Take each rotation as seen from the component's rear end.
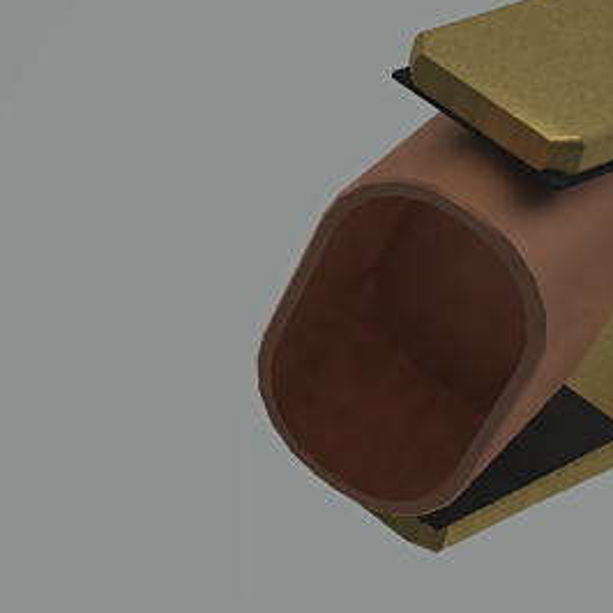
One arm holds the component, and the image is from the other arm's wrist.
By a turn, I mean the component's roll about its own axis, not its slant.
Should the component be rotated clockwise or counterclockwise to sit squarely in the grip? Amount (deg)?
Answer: clockwise, 11°
